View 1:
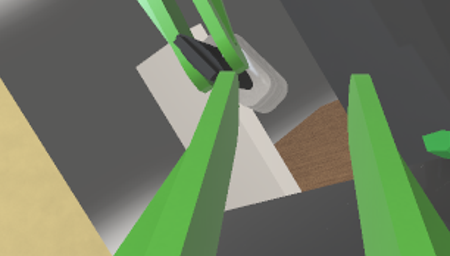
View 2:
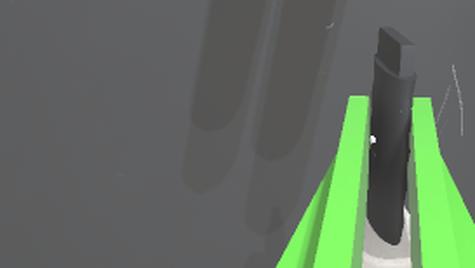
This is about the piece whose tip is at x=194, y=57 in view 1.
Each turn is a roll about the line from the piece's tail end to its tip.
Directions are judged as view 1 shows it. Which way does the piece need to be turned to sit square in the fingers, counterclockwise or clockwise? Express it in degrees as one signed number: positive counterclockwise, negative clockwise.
-17

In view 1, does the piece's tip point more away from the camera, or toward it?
toward
